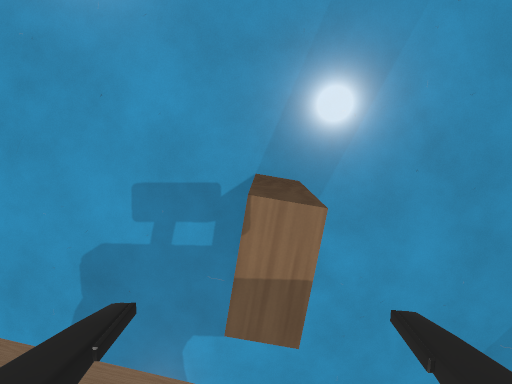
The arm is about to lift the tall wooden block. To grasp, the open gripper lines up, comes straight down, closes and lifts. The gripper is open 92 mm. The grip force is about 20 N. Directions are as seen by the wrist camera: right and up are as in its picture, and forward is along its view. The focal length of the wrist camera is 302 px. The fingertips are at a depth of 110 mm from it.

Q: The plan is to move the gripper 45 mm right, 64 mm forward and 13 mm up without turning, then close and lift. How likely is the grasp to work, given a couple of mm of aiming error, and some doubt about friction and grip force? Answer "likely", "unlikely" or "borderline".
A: unlikely
